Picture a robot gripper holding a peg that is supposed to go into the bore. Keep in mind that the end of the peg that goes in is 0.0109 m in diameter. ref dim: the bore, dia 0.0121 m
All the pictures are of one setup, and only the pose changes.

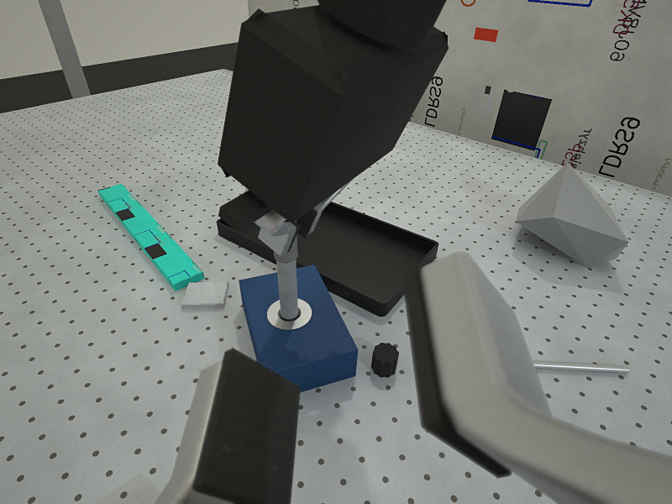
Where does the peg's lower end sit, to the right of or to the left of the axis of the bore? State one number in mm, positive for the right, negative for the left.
0

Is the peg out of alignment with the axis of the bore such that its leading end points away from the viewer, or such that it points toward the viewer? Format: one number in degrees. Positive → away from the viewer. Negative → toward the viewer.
0.0

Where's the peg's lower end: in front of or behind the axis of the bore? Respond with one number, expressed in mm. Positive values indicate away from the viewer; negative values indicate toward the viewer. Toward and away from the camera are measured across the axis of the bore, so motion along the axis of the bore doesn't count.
0

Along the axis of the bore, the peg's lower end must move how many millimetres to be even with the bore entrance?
0 mm

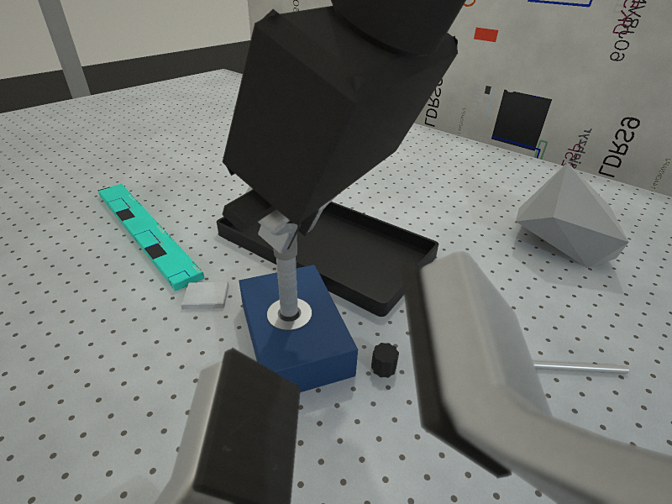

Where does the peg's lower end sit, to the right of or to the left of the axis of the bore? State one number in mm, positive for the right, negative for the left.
0

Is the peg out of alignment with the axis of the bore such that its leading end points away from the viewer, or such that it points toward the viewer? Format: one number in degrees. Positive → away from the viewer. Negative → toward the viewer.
0.0

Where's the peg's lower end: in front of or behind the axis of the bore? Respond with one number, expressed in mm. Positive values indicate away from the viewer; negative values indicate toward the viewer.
0

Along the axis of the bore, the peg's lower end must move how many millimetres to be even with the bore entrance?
2 mm

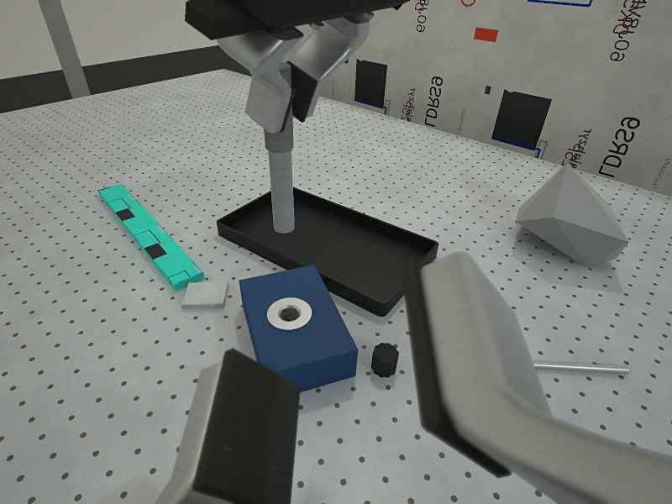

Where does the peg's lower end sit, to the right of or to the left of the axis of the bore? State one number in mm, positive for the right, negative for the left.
0

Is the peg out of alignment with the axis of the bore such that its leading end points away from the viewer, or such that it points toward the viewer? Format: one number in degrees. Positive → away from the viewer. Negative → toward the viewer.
0.1

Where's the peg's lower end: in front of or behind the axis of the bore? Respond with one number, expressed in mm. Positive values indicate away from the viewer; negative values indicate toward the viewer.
0

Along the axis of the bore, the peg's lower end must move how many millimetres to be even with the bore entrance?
64 mm

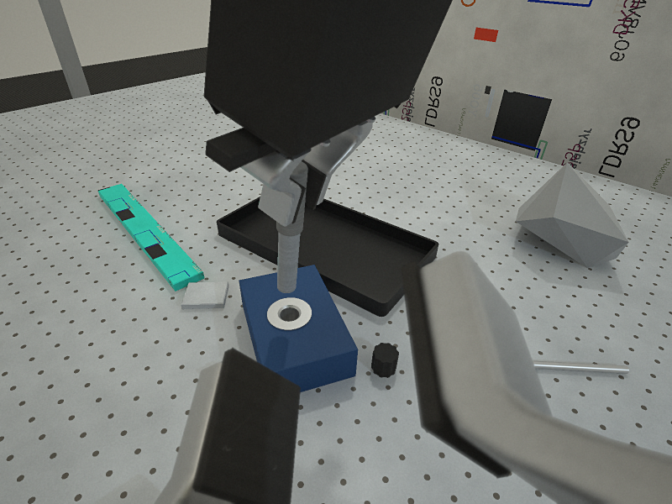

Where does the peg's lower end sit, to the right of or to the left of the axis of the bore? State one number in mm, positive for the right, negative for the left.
-1

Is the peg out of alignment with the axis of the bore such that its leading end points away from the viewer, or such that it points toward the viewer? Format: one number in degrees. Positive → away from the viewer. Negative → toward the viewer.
8.4

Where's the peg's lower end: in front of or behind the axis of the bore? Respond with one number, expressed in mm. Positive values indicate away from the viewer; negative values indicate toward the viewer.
-5

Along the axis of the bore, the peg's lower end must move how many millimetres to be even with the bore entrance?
27 mm

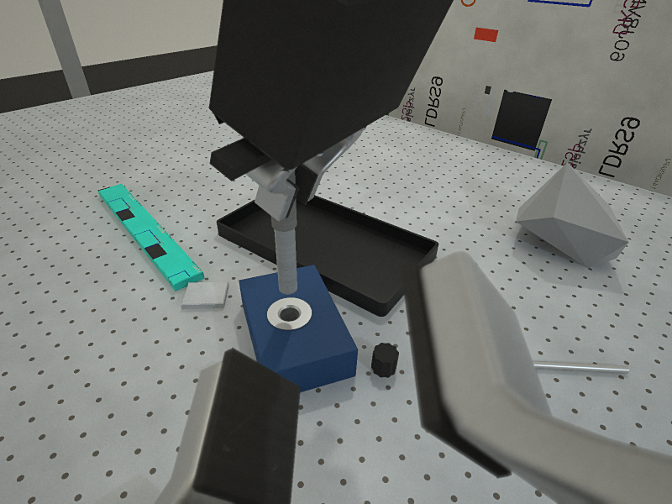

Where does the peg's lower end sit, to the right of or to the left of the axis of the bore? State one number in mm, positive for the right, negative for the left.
0

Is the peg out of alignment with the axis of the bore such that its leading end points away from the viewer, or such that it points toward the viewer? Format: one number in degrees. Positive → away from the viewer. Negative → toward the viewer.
0.0

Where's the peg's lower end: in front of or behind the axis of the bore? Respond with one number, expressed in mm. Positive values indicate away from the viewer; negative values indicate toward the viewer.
0

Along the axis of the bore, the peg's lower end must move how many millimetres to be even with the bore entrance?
21 mm
